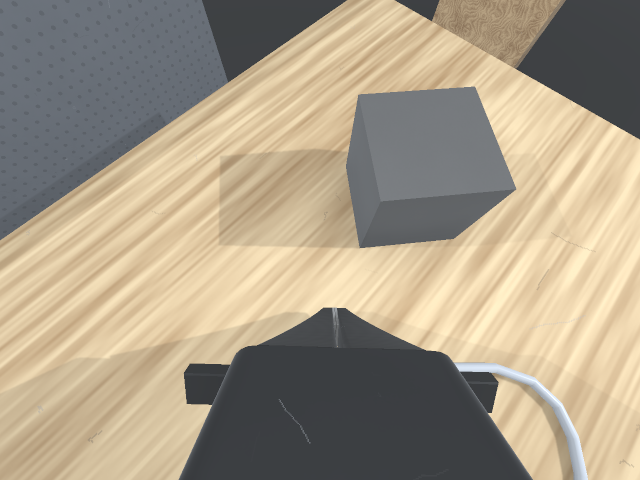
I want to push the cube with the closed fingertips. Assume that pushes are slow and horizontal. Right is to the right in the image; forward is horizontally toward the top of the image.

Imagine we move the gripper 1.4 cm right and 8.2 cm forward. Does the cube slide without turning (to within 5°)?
No.

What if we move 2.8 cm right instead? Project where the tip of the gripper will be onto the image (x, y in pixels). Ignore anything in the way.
[387, 317]

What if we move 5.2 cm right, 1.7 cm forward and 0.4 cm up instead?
[431, 284]

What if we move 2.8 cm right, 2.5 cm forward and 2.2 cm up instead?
[393, 260]

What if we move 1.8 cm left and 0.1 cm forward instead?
[299, 315]

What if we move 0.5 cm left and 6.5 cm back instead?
[325, 466]

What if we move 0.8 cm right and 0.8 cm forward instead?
[347, 302]

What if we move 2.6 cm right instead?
[383, 317]
